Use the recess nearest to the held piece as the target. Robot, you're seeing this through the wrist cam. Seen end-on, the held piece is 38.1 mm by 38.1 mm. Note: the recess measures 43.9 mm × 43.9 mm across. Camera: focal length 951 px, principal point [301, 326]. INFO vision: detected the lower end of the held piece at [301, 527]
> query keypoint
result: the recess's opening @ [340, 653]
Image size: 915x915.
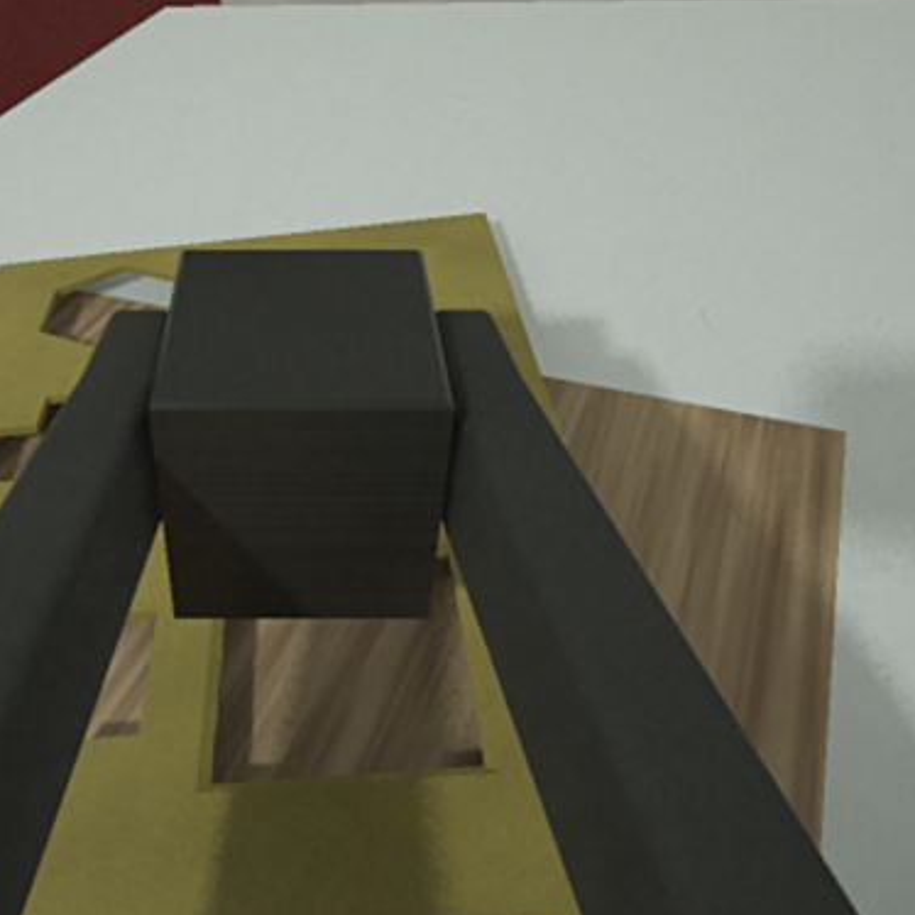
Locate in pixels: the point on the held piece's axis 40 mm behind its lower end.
[301, 332]
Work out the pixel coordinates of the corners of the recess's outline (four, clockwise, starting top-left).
[227, 568], [449, 550], [484, 761], [208, 780]
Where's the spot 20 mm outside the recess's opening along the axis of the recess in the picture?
[329, 577]
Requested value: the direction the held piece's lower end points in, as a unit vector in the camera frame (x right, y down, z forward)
[0.00, 0.81, 0.58]
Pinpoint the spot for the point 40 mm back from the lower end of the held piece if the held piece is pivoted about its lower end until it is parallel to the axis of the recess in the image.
[267, 330]
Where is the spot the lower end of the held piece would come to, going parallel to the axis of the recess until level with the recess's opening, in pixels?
[319, 631]
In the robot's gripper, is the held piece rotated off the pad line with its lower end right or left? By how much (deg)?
0°
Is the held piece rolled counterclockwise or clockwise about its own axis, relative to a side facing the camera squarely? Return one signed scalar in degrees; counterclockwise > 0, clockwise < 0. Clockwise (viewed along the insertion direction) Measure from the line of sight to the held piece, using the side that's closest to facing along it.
0
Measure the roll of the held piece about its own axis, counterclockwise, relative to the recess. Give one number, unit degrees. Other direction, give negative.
0
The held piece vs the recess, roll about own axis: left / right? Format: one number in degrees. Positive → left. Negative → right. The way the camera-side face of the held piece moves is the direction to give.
0
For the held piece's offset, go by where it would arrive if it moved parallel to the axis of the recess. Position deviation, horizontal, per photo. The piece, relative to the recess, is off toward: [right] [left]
Left
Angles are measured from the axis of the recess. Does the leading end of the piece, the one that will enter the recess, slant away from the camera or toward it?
away
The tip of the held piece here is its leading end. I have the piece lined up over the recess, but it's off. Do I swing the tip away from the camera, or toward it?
Toward the camera.
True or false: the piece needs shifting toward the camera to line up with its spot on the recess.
True
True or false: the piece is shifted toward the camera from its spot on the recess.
False
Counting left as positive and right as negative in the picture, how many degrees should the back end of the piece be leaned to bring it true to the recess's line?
7°
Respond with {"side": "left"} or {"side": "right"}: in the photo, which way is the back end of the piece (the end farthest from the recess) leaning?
{"side": "right"}
